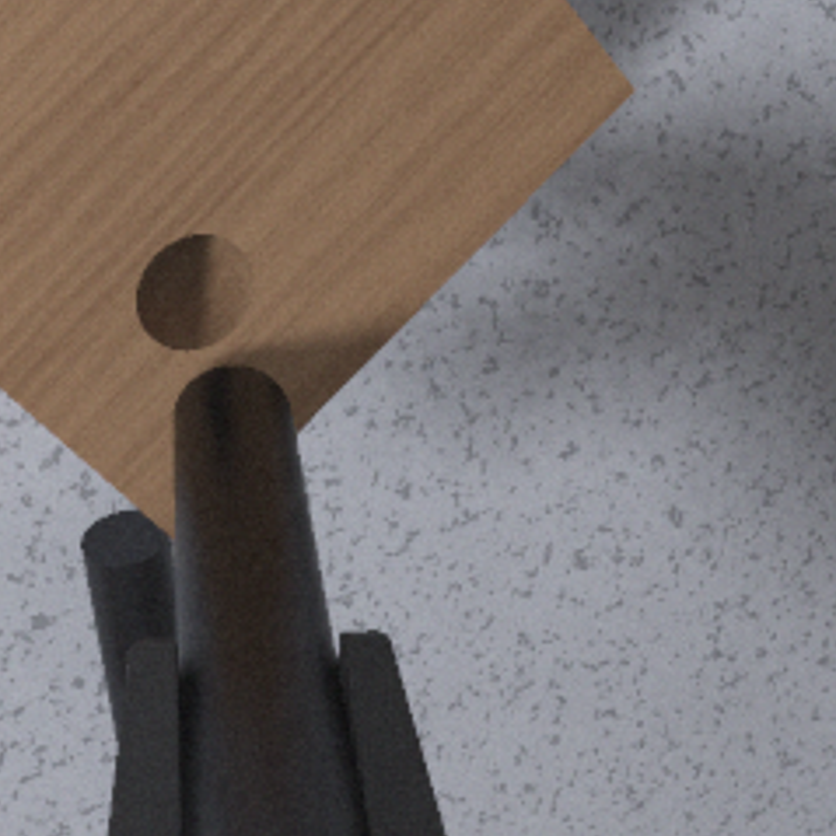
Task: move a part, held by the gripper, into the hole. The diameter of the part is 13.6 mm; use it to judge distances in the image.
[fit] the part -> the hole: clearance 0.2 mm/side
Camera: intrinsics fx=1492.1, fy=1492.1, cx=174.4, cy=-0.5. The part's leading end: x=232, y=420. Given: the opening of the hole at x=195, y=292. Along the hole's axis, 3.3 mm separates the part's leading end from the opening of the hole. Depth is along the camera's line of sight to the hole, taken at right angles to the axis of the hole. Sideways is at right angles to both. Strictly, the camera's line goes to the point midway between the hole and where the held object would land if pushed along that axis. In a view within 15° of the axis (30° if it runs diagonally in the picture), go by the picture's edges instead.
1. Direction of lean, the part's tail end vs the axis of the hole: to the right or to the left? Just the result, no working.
Left
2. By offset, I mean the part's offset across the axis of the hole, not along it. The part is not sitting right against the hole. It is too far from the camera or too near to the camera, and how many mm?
Too far from the camera, by 14.0 mm.
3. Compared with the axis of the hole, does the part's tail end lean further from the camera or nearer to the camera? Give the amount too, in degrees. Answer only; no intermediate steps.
Nearer, 11°
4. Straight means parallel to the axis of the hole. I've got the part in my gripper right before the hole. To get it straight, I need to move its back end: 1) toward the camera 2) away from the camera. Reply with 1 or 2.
2
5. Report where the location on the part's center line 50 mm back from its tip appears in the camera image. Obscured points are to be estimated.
x=264, y=730
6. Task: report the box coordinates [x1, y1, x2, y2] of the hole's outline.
[136, 234, 253, 350]
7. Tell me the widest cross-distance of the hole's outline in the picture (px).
126 px
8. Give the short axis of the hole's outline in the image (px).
108 px
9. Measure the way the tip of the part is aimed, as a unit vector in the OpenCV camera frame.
[-0.01, -0.22, 0.97]
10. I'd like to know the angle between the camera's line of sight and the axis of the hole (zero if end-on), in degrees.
31°
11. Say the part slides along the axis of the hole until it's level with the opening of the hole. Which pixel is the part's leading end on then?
x=222, y=406
